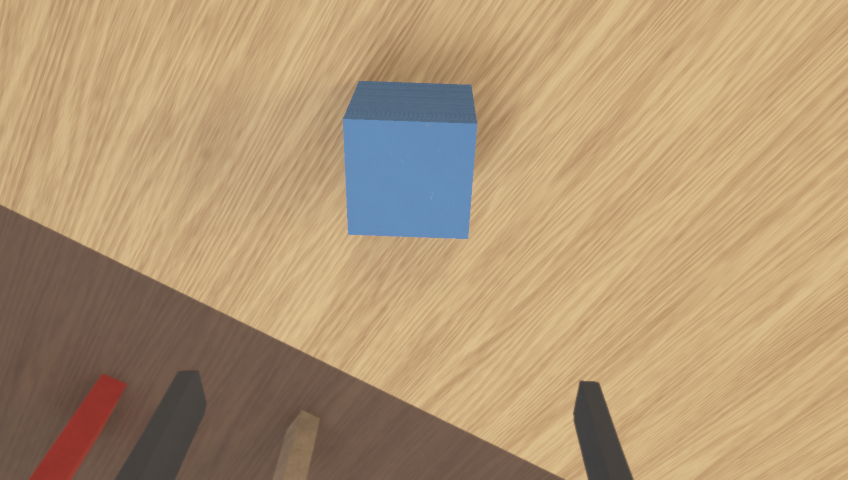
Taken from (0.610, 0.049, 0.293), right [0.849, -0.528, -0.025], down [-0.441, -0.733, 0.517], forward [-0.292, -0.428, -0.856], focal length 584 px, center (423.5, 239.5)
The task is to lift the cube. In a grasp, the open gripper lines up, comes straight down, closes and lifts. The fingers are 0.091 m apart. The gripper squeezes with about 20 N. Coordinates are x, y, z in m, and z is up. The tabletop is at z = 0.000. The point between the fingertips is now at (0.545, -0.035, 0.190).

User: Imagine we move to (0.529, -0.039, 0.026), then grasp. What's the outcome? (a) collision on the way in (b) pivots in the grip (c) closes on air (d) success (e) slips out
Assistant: d

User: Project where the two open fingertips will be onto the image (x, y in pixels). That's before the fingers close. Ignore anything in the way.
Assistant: (300, 162) and (483, 166)

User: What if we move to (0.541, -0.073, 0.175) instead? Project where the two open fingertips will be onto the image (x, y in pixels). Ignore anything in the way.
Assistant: (299, 433) and (606, 441)

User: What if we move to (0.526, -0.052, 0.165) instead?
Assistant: (224, 385) and (525, 393)
